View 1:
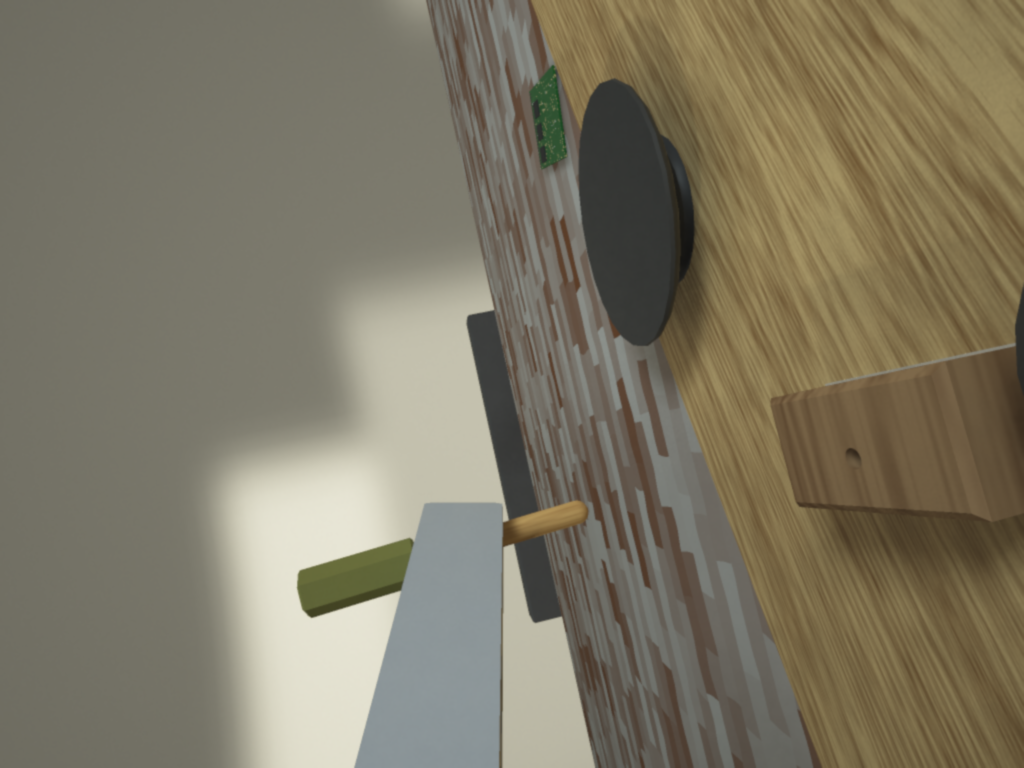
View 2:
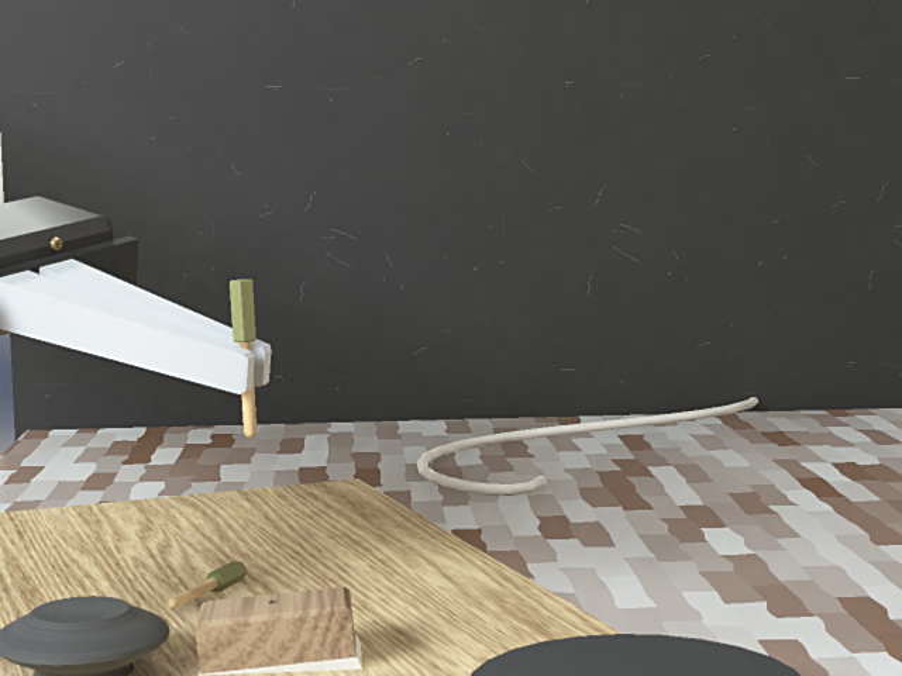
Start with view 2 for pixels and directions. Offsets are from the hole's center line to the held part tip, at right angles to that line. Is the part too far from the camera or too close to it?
Too close to the camera, by 3.0 mm.
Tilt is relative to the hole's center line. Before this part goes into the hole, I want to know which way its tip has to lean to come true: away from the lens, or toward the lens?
Away from the lens
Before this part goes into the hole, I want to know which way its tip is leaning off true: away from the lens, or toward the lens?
Toward the lens
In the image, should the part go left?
No
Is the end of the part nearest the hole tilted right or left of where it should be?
left
